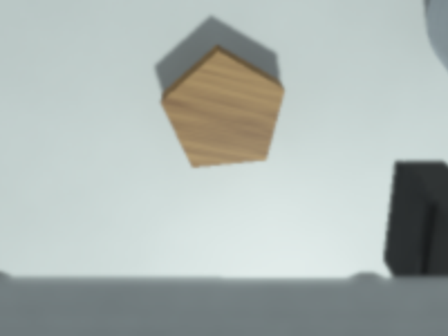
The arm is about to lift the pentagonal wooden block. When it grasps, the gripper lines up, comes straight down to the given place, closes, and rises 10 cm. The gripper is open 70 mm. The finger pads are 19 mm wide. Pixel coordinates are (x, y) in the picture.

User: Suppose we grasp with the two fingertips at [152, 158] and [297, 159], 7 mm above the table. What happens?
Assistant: It's held firmly, and lifts cleanly.
